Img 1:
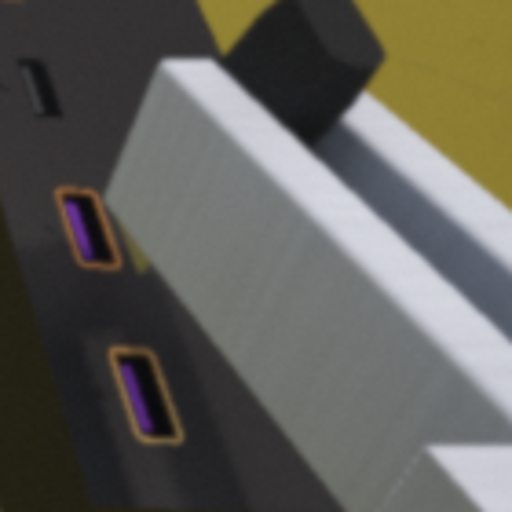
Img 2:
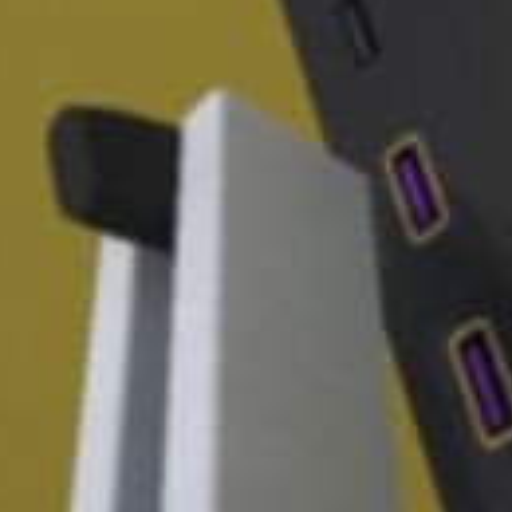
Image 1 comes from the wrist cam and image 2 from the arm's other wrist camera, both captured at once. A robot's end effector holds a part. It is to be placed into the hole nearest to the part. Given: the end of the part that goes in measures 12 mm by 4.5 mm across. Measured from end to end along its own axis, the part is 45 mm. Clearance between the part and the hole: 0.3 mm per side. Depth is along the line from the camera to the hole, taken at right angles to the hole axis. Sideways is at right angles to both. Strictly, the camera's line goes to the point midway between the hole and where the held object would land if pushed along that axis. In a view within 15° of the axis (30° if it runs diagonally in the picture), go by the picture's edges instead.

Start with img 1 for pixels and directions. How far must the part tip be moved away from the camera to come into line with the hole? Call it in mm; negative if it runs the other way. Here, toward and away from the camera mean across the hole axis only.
7
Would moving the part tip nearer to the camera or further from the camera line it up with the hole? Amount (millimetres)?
7 mm further
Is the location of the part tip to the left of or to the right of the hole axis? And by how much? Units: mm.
6 mm right
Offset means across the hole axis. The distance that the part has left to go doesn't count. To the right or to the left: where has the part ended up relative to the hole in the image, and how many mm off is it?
To the right, 6 mm
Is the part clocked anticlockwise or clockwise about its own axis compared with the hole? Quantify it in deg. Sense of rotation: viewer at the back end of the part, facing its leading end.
3° anticlockwise
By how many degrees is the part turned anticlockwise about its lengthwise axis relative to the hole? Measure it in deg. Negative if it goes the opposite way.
3
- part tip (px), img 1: (138, 238)
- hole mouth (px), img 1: (87, 227)
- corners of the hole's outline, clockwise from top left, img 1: (58, 192), (92, 193), (117, 265), (82, 263)
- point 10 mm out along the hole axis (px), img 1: (119, 191)
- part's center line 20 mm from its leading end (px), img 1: (215, 155)
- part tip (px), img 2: (368, 237)
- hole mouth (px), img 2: (415, 187)
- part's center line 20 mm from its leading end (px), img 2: (248, 206)
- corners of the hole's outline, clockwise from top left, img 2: (387, 157), (414, 137), (444, 219), (416, 239)
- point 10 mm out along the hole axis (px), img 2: (363, 172)
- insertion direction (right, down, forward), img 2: [0.76, 0.31, 0.58]
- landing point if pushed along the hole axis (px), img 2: (432, 253)
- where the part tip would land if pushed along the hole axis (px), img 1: (99, 281)
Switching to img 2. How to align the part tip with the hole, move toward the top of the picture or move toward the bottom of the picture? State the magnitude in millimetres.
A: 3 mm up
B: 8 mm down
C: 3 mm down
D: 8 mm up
D
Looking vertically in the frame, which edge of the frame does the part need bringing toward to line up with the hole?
The top edge
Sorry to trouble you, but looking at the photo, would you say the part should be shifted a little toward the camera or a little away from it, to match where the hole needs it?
away
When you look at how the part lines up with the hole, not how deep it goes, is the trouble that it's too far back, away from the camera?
No
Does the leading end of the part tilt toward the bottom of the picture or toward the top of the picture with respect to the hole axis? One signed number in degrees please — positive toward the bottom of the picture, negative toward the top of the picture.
0
